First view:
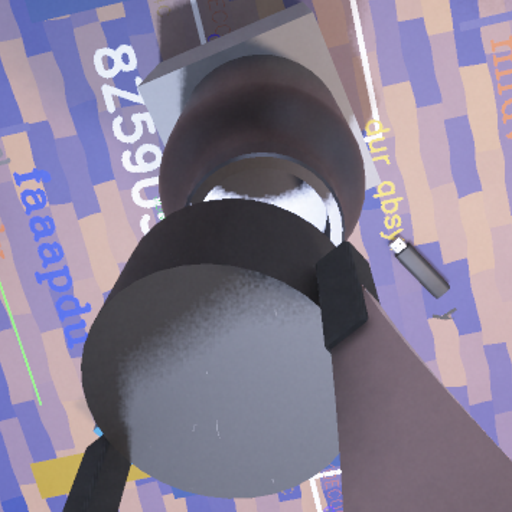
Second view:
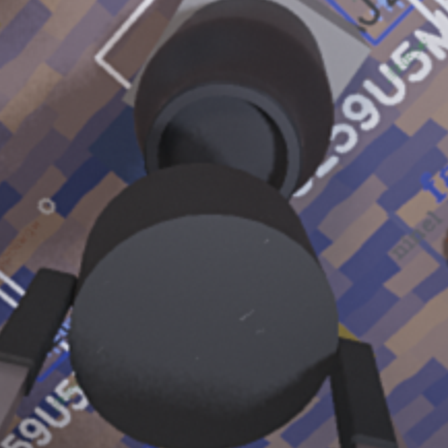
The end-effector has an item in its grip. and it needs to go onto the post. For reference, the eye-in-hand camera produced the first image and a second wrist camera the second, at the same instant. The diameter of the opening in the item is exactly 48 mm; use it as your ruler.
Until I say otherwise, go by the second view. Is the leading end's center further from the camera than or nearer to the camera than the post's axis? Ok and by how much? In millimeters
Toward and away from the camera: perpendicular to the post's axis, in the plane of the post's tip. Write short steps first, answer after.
The second view: leading end at [198, 270], post at [222, 159]
The first view: leading end at [239, 306], post at [262, 233]
Let g be the gap along the axis, d the offset away from the second view's camera, and s the offset to the right in the second view
s ≈ 0.8 mm
In the second view it looks 25.3 mm out along the axis: 0.31 g + 0.95 d - 0.01 s = 25.3
In the first view it looks 15.6 mm out along the axis: 0.33 g - 0.71 d + 0.62 s = 15.6
Solving: g = 60.6 mm, d = 6.9 mm
=> Further, 6.9 mm
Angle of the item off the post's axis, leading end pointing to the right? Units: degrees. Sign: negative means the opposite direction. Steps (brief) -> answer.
Leading end at [198, 270]
20 mm back along its center line: [203, 317]
If it were straight, that would be at [187, 315]
The difference has a component of 16.5 px to the right
At about 5.06 px/mm, that's 16.5 / 5.06 = 3.3 mm
Its back end leans asin(3.3 / 20) = 9° that way, so its leading end points to the left
=> -9
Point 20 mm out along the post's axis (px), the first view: [263, 258]
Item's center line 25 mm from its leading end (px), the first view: [221, 378]
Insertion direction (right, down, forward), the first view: [0.00, -0.26, 0.97]
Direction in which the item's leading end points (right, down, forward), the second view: [-0.11, -0.29, 0.95]
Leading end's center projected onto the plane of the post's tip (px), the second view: [219, 182]
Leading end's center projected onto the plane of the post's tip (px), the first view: [244, 217]
